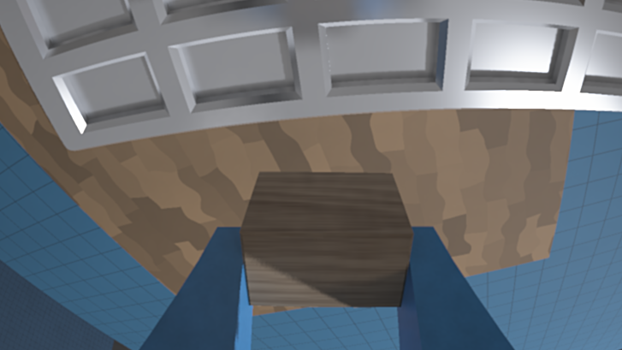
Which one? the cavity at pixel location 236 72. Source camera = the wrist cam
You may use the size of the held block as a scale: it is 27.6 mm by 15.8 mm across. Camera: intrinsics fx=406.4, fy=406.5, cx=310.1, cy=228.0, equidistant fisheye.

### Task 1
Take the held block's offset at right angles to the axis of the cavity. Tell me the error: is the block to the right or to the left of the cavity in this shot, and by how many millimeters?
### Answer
To the right, 25.7 millimeters
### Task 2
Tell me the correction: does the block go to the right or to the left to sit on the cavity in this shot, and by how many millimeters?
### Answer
To the left, 25.7 millimeters
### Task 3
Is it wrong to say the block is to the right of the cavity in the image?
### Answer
No
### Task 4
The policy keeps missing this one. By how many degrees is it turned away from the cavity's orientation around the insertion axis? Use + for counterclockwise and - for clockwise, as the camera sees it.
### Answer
-6°
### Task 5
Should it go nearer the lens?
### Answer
Yes
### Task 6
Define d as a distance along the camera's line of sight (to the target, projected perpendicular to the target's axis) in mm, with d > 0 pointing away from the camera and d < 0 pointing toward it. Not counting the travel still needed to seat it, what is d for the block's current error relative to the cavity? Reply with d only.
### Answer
2.9
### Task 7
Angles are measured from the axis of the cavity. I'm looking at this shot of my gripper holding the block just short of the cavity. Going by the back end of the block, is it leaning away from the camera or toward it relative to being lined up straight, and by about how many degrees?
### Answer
Toward the camera, 18°
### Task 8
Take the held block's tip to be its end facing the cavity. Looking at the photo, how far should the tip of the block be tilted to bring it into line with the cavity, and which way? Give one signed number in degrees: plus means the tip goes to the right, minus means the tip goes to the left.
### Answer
-4°
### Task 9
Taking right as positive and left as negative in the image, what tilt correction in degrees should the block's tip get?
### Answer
-4°
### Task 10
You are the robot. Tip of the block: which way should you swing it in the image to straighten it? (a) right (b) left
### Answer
b
